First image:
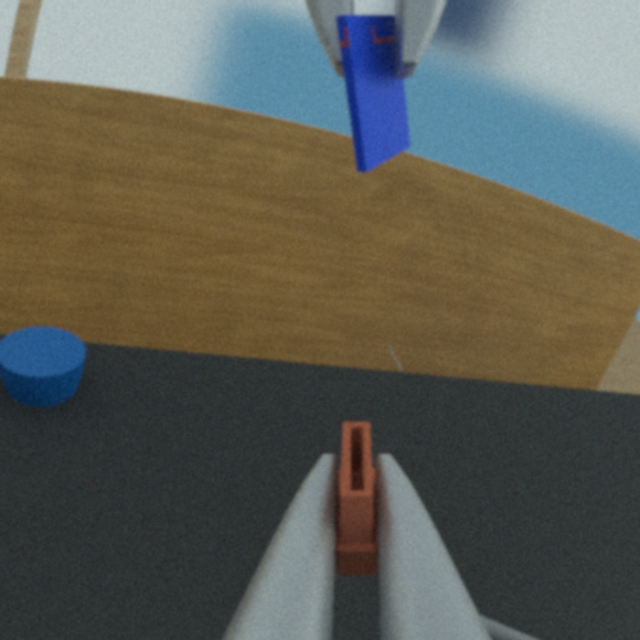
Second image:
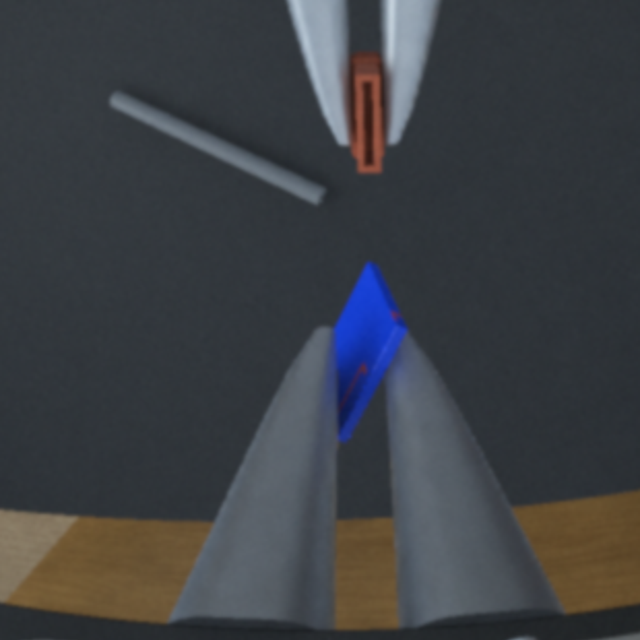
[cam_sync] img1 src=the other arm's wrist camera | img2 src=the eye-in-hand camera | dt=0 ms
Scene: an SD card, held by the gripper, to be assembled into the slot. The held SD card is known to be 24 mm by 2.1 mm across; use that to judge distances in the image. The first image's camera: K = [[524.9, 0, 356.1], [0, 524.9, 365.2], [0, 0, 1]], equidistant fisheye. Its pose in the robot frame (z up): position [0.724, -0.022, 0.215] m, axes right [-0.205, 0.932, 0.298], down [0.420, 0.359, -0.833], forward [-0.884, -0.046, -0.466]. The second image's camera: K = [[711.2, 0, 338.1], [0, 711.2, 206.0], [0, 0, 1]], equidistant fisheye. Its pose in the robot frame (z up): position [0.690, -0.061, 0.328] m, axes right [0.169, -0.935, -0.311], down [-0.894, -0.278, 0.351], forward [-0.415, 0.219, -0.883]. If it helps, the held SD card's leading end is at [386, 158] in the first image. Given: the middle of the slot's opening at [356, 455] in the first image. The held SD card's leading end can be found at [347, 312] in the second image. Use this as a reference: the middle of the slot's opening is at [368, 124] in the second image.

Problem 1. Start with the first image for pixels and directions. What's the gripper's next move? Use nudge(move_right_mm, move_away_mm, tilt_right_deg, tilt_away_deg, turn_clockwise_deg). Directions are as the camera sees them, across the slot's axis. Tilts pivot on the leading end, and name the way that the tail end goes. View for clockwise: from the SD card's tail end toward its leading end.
nudge(-5.8, -20.7, 7, 10, -28)

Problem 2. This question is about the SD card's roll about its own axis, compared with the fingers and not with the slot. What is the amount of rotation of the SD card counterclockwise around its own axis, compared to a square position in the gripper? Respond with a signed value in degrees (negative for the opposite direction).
-27
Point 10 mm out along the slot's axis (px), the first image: [356, 417]
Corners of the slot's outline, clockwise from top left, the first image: [350, 426], [362, 426], [363, 489], [349, 489]
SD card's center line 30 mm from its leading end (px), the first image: [369, 24]
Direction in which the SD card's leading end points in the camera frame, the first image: [0.13, 0.81, 0.57]
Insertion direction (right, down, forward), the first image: [0.00, 0.90, 0.43]
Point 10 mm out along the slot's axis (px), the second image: [369, 136]
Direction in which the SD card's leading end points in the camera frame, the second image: [-0.11, -0.26, 0.96]
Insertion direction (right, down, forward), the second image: [0.01, -0.42, 0.91]
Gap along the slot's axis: 62.6 mm
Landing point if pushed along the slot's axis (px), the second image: [347, 192]
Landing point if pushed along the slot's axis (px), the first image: [381, 409]
